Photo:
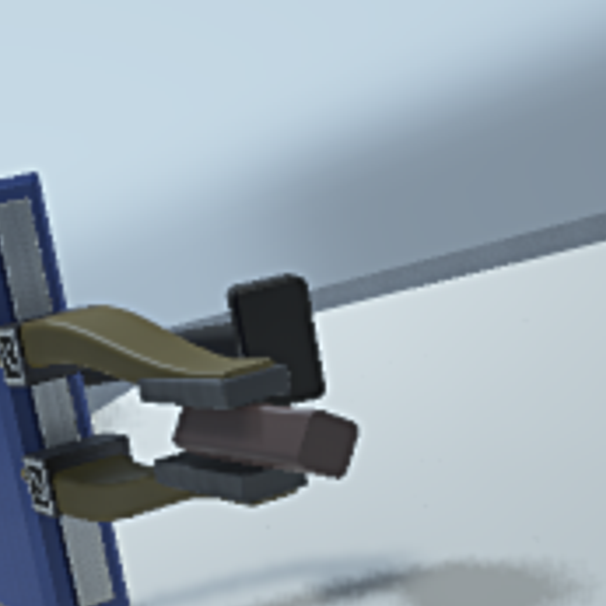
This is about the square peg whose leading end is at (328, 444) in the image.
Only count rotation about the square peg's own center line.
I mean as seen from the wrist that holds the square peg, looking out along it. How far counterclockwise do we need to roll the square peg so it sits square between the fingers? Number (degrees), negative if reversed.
-31.4

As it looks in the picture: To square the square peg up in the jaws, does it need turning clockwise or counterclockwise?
Counterclockwise

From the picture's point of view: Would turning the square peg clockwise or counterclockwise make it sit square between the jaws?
Counterclockwise
